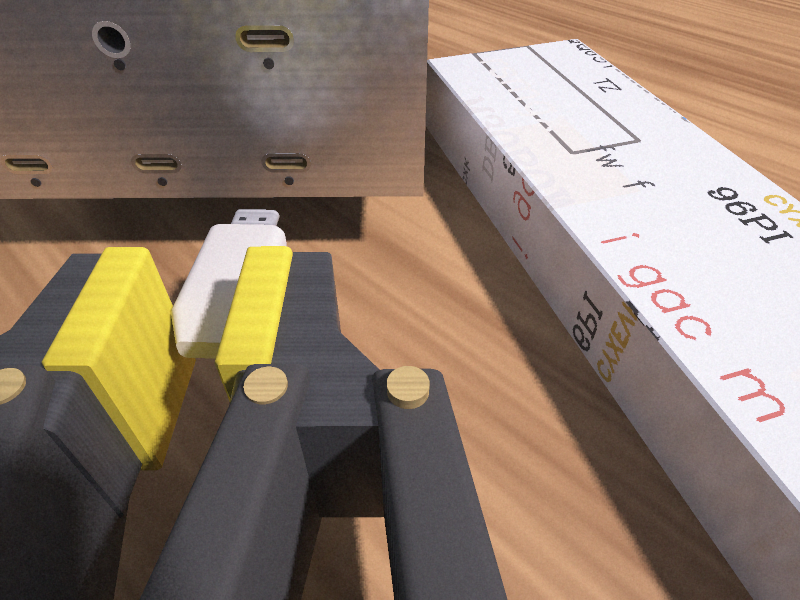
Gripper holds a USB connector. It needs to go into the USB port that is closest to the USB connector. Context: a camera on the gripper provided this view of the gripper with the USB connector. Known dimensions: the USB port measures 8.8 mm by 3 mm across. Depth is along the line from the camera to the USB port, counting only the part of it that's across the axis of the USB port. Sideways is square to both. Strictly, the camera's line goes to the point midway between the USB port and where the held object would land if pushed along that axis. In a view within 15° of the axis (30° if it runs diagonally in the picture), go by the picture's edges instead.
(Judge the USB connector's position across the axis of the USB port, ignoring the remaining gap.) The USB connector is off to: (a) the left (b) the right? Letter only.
a

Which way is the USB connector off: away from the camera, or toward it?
away

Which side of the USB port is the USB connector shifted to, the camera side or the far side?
The far side, 1 mm.

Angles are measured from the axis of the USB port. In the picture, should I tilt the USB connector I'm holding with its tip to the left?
Yes

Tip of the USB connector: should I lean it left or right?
Left.

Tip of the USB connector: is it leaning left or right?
Right.
